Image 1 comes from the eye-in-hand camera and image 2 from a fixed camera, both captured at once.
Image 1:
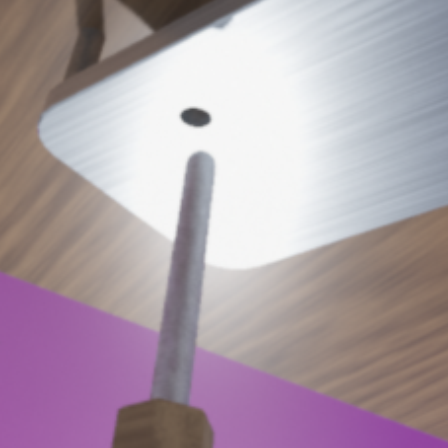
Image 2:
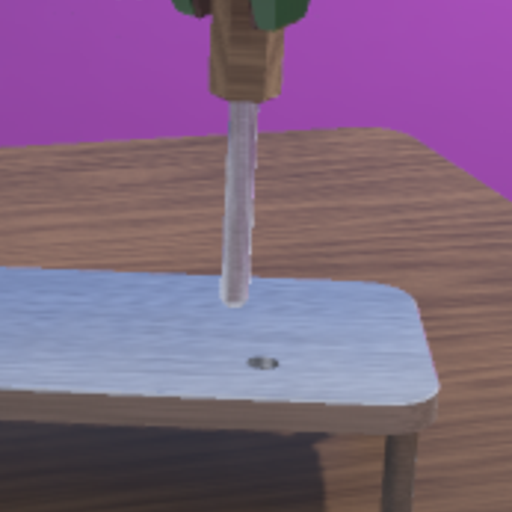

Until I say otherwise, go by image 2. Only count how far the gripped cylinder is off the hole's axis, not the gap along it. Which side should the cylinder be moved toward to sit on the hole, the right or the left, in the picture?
right

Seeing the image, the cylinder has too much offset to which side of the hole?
The left

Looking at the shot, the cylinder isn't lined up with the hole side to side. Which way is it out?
Left

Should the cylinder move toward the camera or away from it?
away

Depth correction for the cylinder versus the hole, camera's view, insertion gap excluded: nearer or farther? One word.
farther

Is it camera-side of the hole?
Yes.
